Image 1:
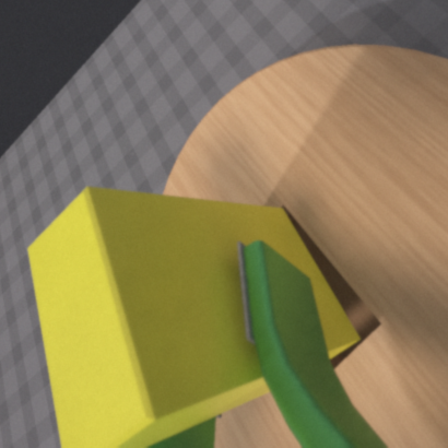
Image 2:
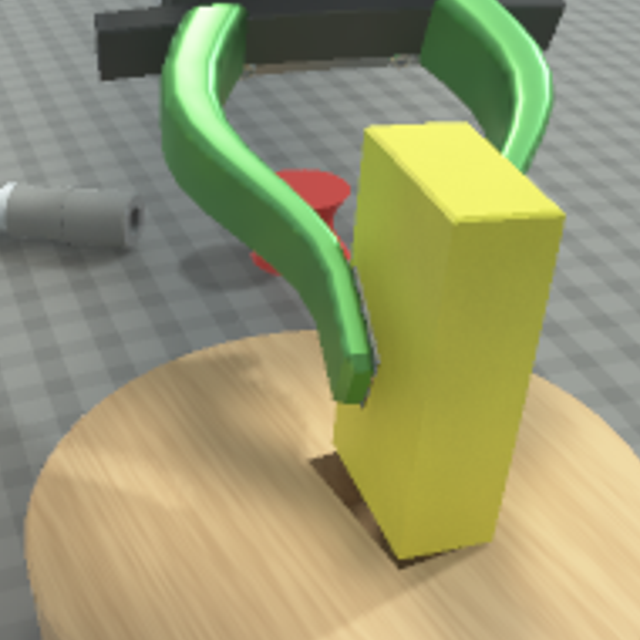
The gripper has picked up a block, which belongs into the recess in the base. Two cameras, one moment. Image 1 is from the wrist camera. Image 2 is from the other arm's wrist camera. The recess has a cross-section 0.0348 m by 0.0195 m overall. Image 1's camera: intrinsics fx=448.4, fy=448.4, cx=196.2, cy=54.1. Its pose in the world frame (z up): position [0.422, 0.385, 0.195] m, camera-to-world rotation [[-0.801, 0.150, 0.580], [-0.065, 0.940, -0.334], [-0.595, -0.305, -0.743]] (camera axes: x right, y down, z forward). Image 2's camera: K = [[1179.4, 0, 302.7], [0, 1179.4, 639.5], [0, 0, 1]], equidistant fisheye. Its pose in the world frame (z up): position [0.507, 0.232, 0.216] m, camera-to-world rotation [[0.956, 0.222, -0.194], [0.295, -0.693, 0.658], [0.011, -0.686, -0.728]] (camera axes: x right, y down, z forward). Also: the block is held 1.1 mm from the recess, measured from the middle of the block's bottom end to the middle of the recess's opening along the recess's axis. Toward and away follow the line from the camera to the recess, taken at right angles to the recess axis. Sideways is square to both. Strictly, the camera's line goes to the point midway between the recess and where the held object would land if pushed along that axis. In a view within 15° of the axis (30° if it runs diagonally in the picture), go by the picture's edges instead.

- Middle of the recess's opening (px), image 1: x=302, y=284
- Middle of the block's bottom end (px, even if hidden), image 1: x=292, y=286
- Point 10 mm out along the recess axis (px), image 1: x=284, y=287
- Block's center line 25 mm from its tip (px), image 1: x=236, y=294
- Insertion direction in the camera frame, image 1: [0.60, 0.31, 0.74]
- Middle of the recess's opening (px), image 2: x=396, y=497
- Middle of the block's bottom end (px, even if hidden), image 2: x=409, y=492
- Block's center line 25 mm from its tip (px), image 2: x=427, y=384
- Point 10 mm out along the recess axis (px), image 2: x=399, y=455
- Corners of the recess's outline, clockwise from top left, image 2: x=306, y=460, x=393, y=433, x=491, y=537, x=399, y=570
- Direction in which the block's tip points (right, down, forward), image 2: [-0.06, 0.67, 0.74]
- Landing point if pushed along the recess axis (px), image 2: x=408, y=497
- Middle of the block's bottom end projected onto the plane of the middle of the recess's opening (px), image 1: x=294, y=286

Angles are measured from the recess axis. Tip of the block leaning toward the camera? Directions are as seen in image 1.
Yes

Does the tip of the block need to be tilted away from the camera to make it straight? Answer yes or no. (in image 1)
yes

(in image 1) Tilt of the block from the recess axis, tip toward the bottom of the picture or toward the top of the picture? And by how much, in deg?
1° down

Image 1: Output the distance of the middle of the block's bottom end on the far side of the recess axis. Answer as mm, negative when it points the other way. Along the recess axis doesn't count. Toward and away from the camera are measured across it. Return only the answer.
2

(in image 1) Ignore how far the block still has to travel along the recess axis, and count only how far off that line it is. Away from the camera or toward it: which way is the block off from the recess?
away

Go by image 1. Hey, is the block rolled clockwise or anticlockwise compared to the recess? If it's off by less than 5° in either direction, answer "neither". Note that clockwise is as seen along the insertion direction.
Clockwise

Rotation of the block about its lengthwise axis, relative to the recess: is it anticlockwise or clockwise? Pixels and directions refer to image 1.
Clockwise

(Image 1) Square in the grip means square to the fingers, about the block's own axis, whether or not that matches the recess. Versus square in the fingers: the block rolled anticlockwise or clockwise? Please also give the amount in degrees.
7° anticlockwise

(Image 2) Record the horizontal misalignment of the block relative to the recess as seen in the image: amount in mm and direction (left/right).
2 mm right

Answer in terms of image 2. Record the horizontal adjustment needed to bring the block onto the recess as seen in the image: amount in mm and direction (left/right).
2 mm left
